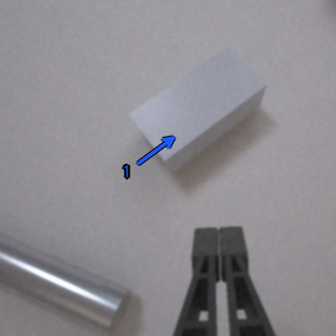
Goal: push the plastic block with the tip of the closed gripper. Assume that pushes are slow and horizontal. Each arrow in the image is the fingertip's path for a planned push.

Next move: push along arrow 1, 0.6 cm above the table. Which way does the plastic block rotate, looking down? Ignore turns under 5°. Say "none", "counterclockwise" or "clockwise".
none
